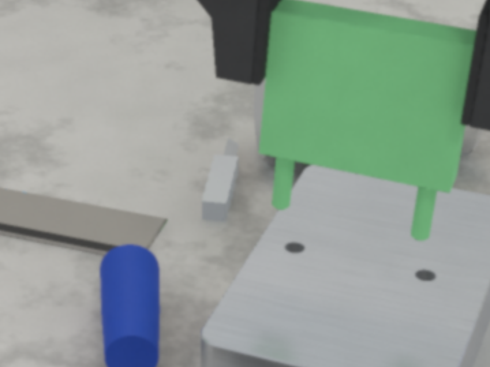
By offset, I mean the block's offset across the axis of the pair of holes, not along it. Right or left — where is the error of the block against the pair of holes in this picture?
Left
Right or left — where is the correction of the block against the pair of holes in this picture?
Right
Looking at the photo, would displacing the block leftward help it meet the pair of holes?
No
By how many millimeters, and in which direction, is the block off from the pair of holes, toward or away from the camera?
13.3 mm toward the camera
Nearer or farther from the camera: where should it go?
farther
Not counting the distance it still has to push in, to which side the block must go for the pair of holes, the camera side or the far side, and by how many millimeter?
To the far side, 13.3 mm.
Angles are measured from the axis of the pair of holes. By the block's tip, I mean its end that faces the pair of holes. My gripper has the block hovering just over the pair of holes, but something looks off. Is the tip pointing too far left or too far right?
Too far left.
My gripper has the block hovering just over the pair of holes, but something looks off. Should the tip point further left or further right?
Further right.
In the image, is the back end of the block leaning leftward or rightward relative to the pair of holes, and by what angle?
Rightward, 2.5°
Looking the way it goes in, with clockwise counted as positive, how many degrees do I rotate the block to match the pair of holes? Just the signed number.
+2.2
